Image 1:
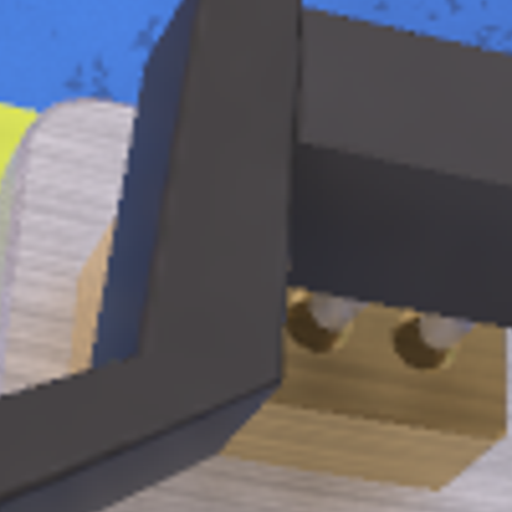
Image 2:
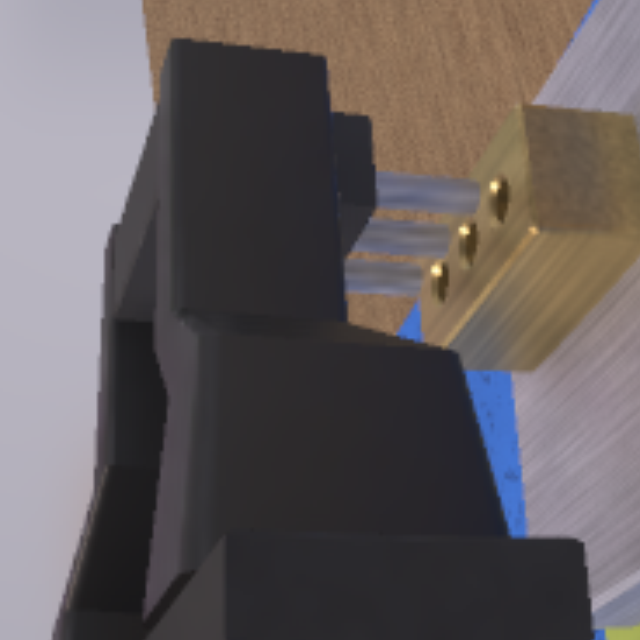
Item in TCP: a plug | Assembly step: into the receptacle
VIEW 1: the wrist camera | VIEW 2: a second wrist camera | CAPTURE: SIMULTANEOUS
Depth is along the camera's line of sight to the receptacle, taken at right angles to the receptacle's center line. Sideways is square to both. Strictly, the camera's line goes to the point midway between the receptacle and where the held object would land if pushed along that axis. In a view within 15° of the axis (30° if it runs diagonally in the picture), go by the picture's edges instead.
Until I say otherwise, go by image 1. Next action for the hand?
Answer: It's lined up and straight, so push it straight in.
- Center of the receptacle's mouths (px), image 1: (317, 321)
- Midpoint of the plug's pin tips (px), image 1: (331, 309)
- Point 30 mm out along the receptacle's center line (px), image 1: (493, 122)
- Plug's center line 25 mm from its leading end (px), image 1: (478, 143)
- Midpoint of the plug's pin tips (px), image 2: (444, 241)
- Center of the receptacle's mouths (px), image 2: (468, 243)
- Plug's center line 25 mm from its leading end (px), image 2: (176, 217)
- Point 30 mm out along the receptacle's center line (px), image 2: (146, 214)
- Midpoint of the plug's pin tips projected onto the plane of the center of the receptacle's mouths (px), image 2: (468, 242)
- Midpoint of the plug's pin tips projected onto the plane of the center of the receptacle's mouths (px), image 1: (319, 322)
